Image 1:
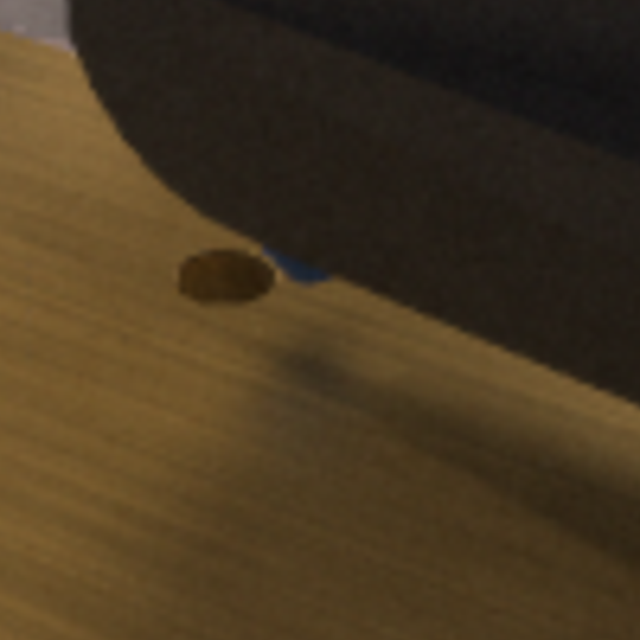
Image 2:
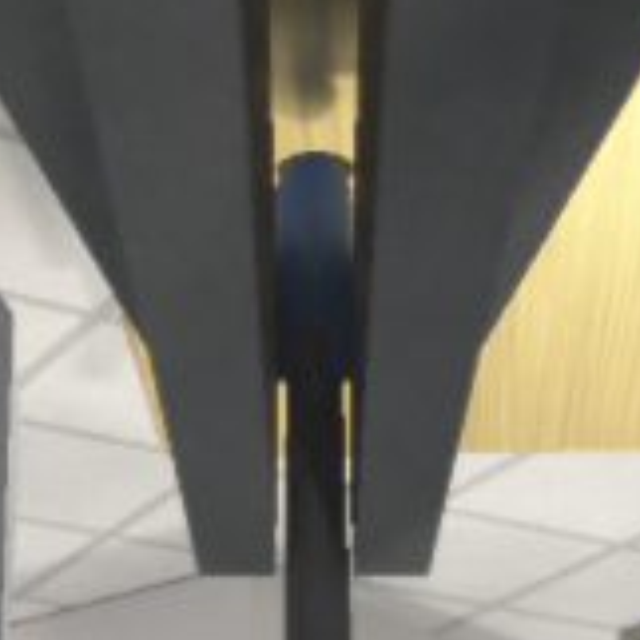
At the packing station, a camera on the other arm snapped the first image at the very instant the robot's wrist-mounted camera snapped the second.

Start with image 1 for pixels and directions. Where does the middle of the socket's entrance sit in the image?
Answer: (225,276)

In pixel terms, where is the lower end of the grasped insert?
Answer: (318,270)

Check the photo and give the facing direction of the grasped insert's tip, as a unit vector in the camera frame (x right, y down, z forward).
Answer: [0.23, 0.92, 0.31]

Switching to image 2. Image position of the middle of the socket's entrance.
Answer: (315,170)

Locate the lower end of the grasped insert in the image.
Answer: (312,159)

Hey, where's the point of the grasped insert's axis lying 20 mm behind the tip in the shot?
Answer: (315,463)

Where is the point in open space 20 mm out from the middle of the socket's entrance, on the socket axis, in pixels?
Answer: (316,444)

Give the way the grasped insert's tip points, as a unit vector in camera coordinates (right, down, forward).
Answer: [-0.01, -0.99, 0.16]

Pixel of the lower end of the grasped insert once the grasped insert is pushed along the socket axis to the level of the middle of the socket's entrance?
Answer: (312,127)

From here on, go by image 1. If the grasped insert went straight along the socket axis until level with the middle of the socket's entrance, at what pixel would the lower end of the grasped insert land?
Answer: (319,309)

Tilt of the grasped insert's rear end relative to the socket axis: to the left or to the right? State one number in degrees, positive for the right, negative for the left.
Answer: -11

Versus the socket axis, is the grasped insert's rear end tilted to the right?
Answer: no

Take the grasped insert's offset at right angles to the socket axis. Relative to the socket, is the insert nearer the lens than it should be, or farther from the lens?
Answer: Nearer

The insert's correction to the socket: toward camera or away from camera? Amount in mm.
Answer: Away from camera, 3.5 mm.

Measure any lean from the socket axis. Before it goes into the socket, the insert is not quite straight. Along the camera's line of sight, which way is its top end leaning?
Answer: Away from the camera

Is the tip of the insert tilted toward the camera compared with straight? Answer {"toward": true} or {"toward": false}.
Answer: {"toward": true}

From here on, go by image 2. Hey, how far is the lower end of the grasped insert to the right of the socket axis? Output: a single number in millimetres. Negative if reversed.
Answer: -0.2

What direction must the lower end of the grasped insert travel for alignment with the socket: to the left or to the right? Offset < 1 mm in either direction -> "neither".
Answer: neither
